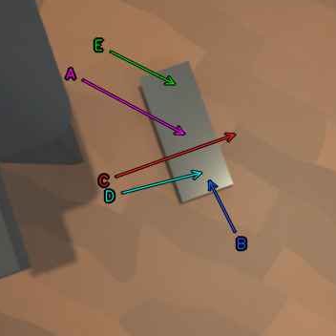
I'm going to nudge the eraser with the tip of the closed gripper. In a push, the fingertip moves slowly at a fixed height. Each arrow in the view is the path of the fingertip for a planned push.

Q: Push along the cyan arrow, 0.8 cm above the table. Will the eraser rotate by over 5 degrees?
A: Yes
